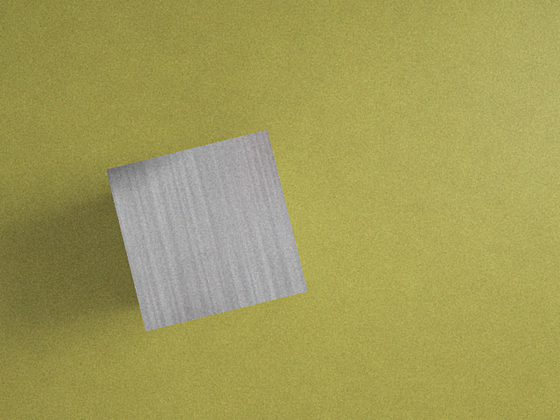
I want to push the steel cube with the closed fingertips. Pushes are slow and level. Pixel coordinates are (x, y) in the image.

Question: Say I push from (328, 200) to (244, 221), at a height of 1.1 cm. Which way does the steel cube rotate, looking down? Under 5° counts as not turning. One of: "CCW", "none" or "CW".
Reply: none
